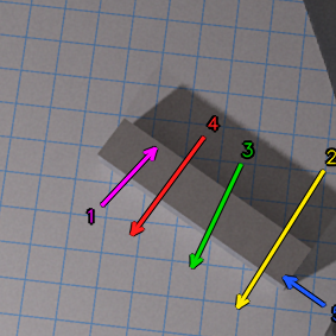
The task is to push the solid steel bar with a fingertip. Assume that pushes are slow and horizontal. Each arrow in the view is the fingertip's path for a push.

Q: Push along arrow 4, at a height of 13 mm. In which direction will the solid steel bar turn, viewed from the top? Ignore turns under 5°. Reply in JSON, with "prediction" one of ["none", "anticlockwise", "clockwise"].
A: {"prediction": "anticlockwise"}
